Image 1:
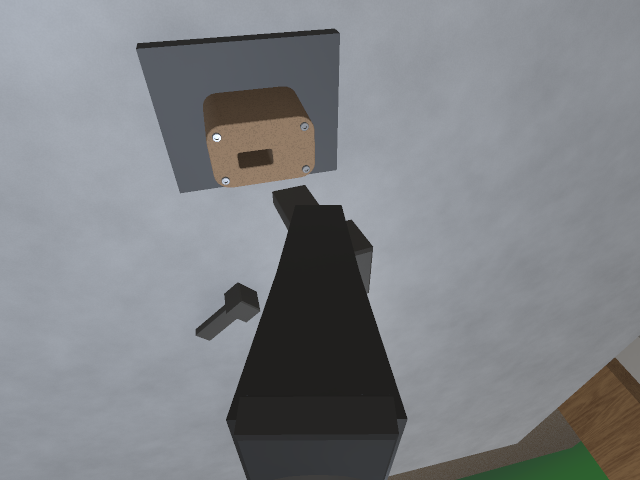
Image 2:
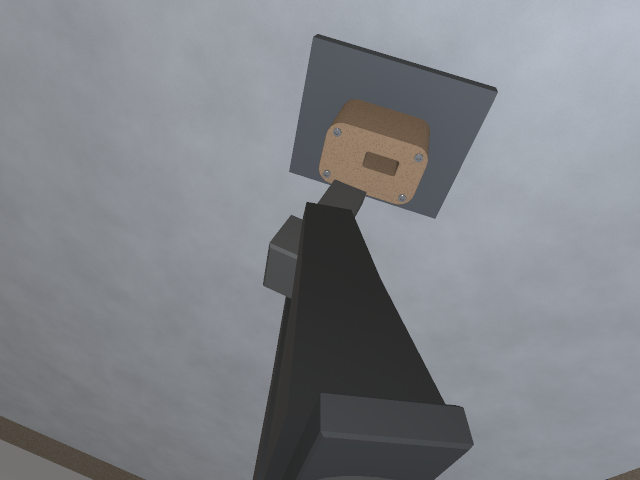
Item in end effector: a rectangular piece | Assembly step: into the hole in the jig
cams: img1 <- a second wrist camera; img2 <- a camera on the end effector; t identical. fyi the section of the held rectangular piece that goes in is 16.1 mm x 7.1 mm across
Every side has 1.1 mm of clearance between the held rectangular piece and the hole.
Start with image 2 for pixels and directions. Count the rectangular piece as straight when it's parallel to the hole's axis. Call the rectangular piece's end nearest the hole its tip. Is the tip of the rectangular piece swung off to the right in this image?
Yes.

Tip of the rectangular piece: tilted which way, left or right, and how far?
6.5° to the right

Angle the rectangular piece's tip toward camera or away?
away
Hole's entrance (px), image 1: (255, 158)
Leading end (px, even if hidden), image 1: (288, 193)
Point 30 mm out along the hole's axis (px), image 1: (264, 190)
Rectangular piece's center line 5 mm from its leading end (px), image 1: (292, 199)
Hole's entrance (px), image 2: (380, 164)
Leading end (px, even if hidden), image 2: (349, 191)
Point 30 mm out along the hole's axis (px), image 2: (372, 191)
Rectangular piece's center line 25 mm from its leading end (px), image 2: (330, 220)
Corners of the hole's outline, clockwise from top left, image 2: (366, 151), (399, 162), (393, 177), (361, 166)
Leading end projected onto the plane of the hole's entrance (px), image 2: (361, 158)
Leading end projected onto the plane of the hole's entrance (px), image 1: (275, 156)

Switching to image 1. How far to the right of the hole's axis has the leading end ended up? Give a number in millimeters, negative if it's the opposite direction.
+10.4

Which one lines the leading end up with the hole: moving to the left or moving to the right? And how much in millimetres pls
10.4 mm left
